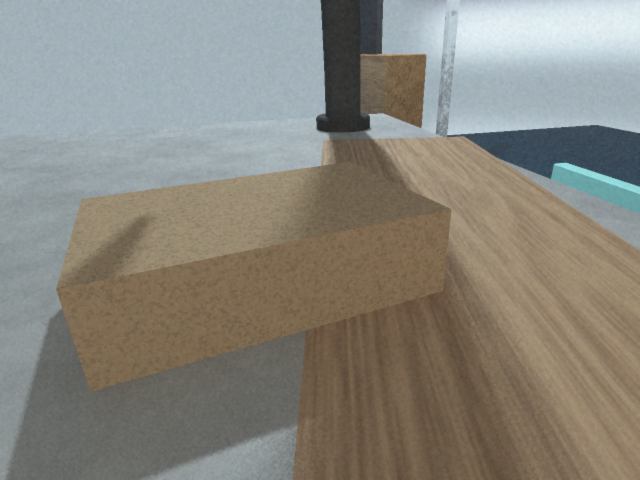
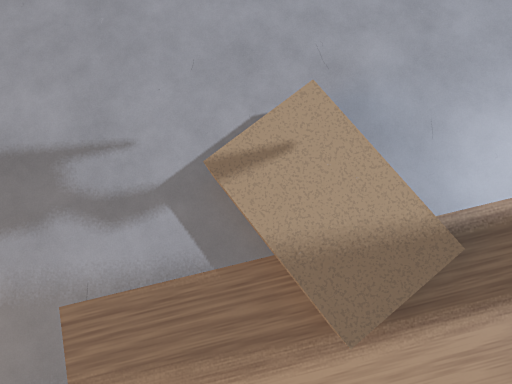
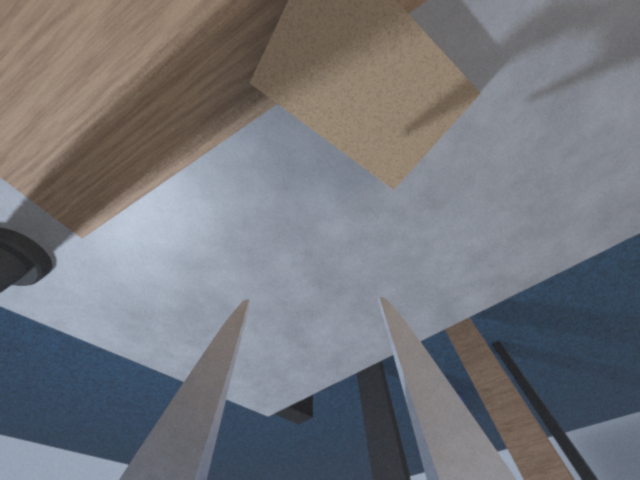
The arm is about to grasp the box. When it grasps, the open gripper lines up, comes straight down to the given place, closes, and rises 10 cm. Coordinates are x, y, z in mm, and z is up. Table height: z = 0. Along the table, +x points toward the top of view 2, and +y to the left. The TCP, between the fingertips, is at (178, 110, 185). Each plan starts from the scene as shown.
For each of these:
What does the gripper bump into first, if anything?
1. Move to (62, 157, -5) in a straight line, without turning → The box
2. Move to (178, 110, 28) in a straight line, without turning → Nothing
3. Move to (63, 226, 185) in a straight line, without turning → Nothing
